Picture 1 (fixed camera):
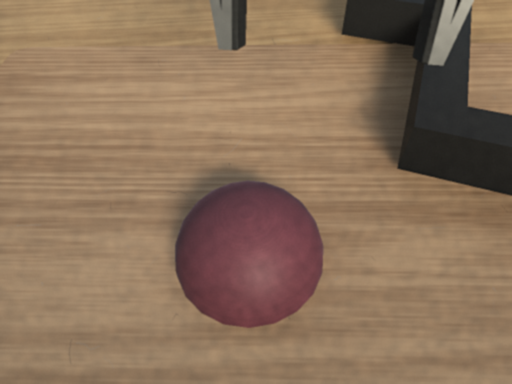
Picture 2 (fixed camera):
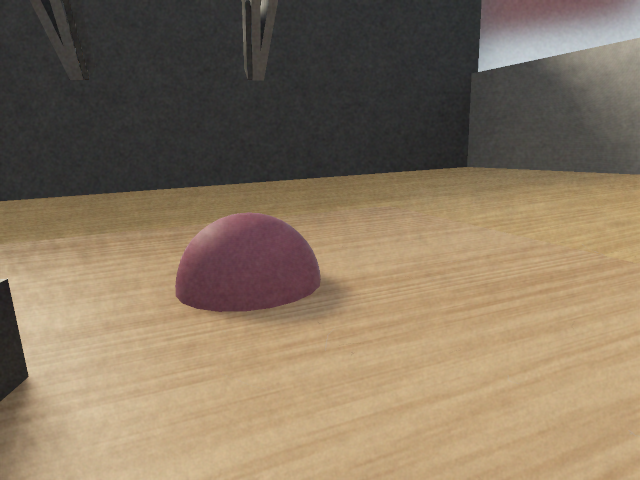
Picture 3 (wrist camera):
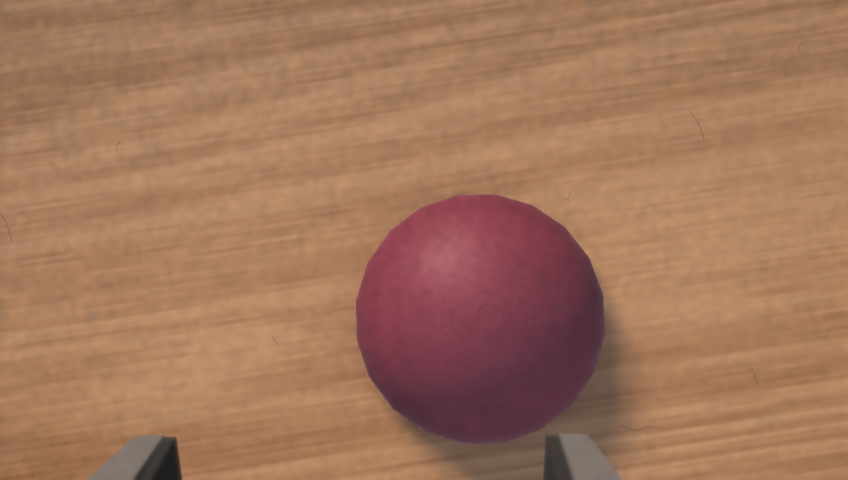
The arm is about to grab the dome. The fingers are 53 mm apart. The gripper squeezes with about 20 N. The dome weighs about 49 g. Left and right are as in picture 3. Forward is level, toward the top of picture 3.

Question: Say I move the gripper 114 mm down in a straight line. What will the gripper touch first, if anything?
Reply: The dome
